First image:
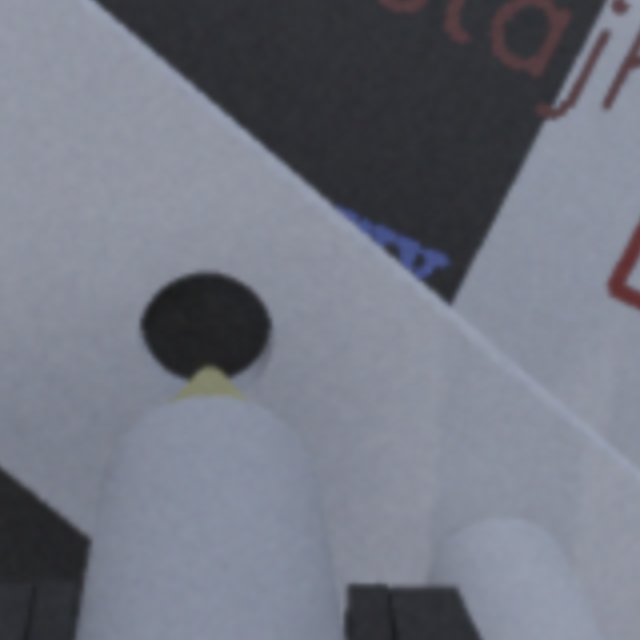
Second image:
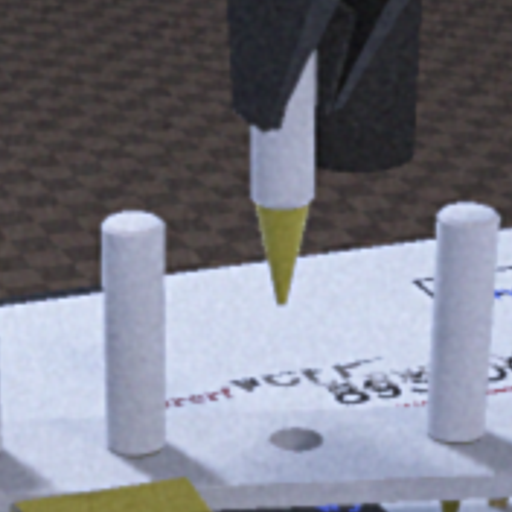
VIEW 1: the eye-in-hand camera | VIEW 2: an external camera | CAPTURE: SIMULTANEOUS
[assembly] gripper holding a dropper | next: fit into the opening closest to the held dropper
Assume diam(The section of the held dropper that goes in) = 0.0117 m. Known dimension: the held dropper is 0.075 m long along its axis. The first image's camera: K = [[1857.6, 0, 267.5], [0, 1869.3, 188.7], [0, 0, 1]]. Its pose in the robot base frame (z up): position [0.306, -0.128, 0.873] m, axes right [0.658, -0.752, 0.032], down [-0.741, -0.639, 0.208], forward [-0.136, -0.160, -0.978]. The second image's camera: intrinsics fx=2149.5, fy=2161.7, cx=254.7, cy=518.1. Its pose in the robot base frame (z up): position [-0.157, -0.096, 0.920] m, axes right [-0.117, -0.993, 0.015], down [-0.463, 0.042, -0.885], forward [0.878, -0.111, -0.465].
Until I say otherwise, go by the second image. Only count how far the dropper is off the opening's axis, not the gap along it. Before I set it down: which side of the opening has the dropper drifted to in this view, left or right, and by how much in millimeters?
Left, 4.0 millimeters
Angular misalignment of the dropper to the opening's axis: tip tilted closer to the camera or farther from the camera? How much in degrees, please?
1° closer
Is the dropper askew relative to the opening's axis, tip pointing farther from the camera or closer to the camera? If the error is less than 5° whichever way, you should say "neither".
neither
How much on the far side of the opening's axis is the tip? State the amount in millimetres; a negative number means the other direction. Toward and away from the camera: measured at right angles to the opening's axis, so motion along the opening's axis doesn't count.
3.9
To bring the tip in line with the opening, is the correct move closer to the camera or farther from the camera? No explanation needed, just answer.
Closer
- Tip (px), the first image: (209, 383)
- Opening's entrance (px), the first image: (206, 337)
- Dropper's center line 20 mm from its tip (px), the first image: (210, 477)
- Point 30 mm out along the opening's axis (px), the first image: (205, 454)
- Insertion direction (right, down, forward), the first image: [-0.03, -0.21, 0.98]
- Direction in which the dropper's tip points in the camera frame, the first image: [-0.03, -0.19, 0.98]
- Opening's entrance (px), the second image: (296, 439)
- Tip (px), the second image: (281, 304)
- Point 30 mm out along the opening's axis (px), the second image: (299, 313)
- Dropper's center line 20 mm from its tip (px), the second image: (282, 215)
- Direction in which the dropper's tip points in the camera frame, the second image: [0.00, 0.89, 0.45]
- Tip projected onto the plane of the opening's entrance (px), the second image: (278, 431)
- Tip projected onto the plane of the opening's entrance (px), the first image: (209, 277)
